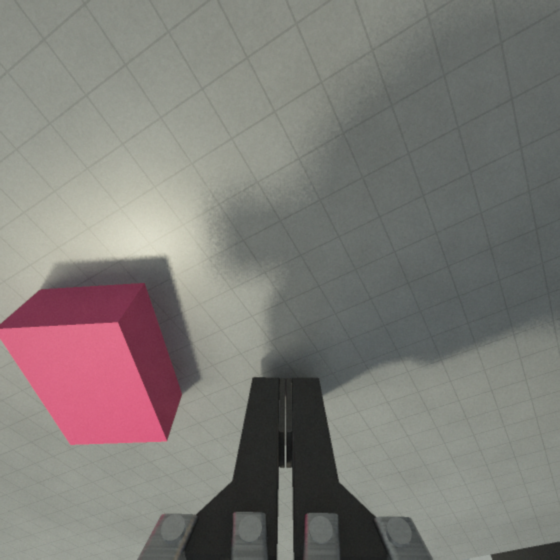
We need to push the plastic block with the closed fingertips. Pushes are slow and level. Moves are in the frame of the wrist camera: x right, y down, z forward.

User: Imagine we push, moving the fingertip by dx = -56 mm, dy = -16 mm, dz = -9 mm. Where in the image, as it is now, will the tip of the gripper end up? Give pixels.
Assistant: (92, 351)

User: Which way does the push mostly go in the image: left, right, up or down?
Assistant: left

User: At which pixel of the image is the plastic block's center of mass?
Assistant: (105, 368)

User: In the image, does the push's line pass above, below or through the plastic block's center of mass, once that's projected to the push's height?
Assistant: Through it

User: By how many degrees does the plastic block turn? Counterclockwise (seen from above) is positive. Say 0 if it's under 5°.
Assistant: 0
